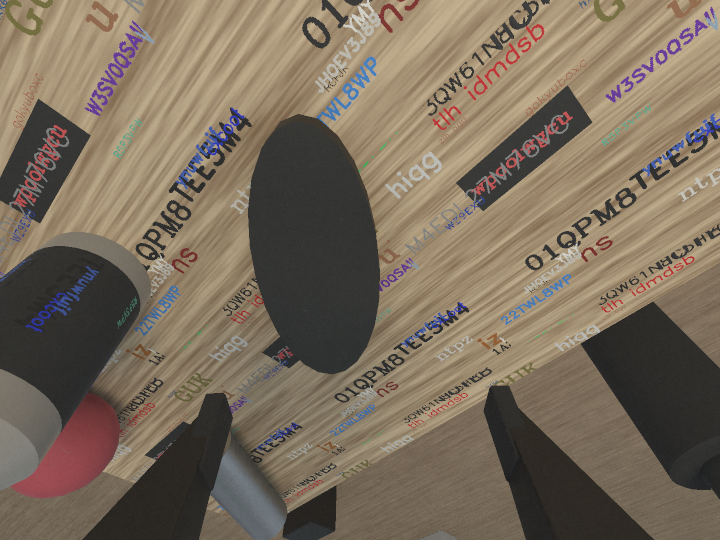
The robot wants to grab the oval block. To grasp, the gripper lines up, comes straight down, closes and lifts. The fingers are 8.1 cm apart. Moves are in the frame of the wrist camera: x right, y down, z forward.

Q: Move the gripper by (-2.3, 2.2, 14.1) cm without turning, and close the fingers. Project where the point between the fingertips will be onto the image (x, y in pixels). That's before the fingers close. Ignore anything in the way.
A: (325, 364)

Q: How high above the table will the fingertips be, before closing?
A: 0.6 cm

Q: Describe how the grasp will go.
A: It slips out as the fingers close.
